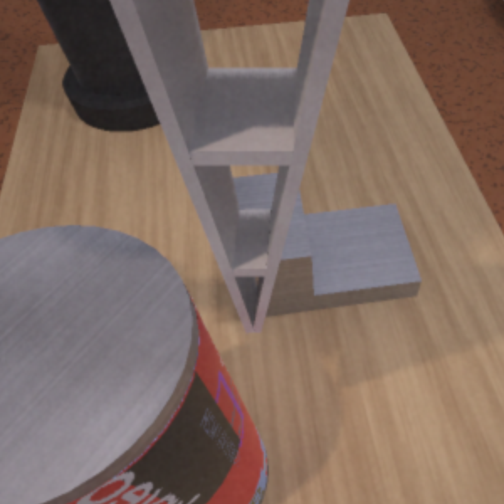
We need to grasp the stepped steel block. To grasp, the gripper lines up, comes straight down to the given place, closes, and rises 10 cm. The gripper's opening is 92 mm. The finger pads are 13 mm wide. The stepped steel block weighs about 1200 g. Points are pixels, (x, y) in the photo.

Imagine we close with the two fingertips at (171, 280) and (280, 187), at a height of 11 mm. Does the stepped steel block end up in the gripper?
No
